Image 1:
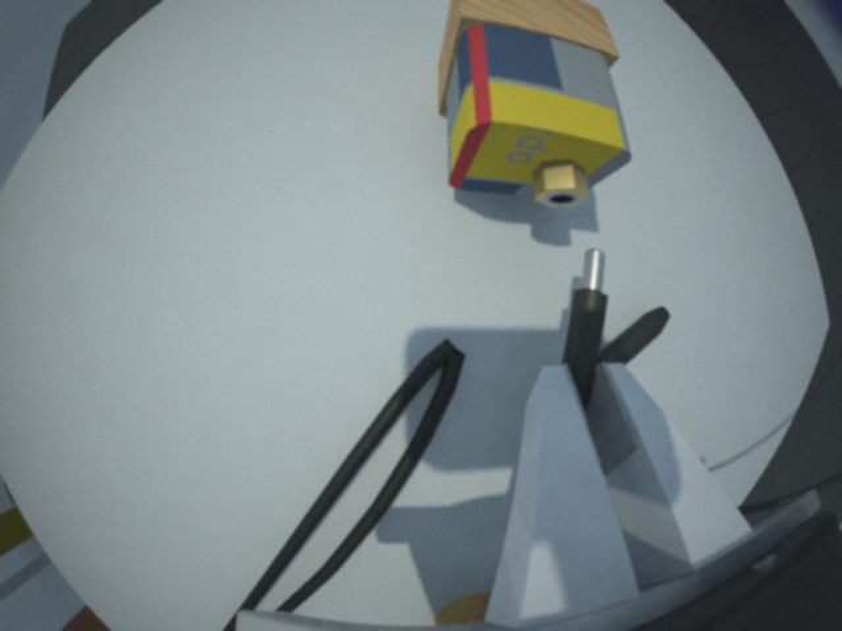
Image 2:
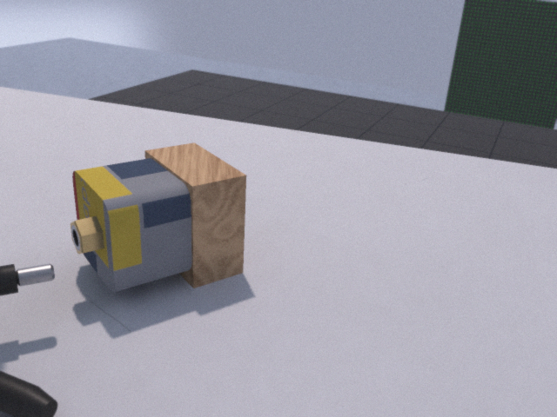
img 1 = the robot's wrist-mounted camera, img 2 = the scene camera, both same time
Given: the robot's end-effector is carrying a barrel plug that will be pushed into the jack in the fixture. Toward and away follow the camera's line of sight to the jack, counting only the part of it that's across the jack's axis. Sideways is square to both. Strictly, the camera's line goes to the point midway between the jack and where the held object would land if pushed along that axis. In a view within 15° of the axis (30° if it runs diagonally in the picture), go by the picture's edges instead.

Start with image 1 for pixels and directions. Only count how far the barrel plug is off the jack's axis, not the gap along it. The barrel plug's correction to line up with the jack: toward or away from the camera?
Toward
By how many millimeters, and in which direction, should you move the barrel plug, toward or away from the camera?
9.3 mm toward the camera
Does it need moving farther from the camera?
No.
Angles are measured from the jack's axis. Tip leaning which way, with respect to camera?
Away from the camera.
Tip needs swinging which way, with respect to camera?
Toward the camera.
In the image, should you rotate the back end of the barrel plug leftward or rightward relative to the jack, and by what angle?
Rightward, 8°
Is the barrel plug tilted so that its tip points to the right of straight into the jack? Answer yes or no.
yes
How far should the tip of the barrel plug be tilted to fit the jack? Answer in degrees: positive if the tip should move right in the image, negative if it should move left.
-8°
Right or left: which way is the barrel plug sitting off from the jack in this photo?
right
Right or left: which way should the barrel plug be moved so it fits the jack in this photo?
left
